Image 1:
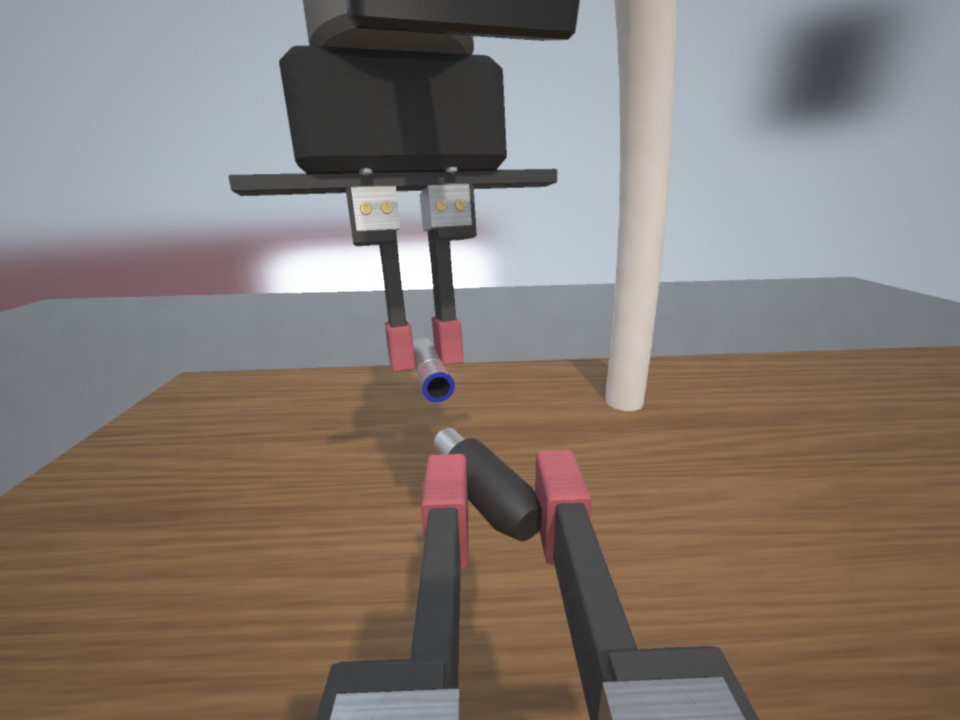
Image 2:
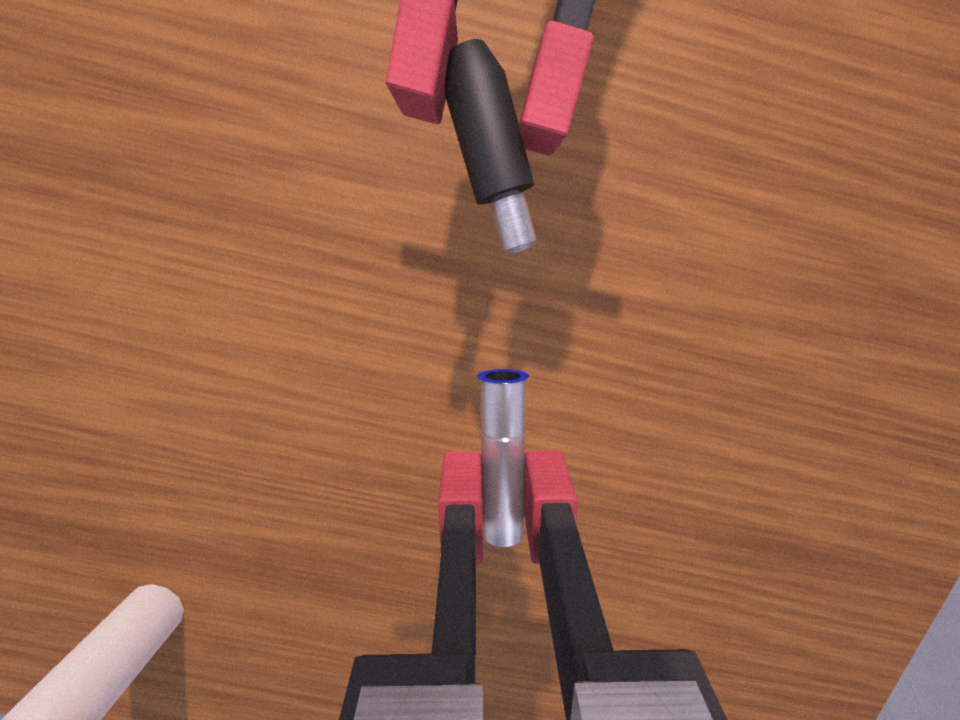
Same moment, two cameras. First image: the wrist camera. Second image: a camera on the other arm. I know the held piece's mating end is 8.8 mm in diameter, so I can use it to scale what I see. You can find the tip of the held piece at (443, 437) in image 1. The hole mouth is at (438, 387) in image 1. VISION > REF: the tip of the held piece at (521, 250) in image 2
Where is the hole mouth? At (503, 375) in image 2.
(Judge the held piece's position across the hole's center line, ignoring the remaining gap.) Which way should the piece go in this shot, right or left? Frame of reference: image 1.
It should go right.

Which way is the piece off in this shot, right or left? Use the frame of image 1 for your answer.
It's off to the left.

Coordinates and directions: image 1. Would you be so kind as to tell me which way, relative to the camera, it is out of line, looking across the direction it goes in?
Away from the camera

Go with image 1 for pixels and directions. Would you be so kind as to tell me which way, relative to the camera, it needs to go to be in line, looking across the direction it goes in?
Toward the camera

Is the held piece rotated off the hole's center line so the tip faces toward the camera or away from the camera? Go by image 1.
toward

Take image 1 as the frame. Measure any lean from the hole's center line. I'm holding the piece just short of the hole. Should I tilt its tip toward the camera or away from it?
Away from the camera.

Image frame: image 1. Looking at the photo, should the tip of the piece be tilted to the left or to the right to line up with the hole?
To the right.

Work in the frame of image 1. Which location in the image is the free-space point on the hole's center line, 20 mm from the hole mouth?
(449, 411)

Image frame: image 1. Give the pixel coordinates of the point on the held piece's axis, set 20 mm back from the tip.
(475, 469)

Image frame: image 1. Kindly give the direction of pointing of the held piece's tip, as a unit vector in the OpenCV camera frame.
[-0.54, -0.34, 0.77]

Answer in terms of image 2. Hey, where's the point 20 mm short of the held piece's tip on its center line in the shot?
(498, 169)

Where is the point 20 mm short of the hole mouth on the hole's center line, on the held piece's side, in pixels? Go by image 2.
(502, 299)

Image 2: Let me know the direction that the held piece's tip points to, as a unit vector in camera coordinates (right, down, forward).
[0.29, 0.93, 0.20]

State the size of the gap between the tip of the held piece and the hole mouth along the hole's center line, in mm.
31.7

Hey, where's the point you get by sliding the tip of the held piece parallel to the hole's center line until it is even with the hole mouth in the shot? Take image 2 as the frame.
(520, 372)

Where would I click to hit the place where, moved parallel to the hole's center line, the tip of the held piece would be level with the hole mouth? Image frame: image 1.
(427, 395)
